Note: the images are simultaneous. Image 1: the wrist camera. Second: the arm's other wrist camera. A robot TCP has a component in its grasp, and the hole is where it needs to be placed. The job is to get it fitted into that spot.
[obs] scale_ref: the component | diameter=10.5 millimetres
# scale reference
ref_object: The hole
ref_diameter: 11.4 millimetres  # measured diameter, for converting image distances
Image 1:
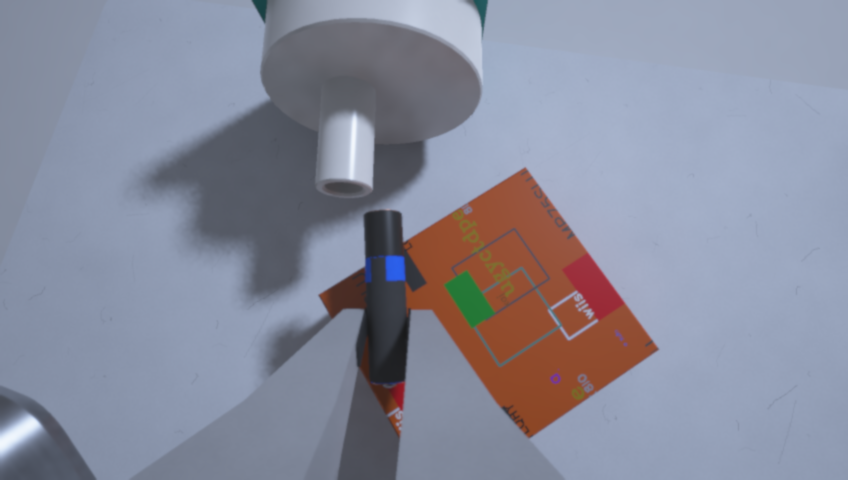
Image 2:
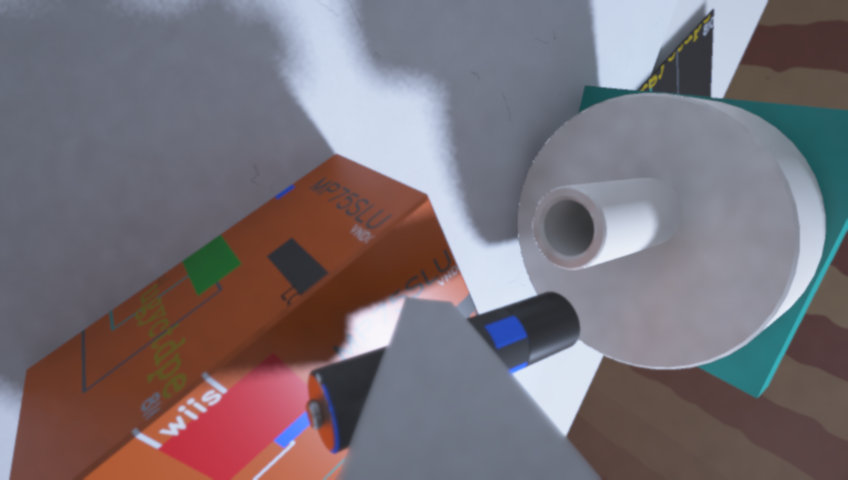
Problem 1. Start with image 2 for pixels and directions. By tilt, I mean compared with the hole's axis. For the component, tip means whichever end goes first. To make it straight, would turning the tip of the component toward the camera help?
No
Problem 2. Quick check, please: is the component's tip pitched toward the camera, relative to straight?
Yes
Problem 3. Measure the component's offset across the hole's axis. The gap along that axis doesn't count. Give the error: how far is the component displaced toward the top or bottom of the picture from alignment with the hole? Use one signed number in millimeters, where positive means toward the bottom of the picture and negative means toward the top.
+15.7 mm
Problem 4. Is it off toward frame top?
No
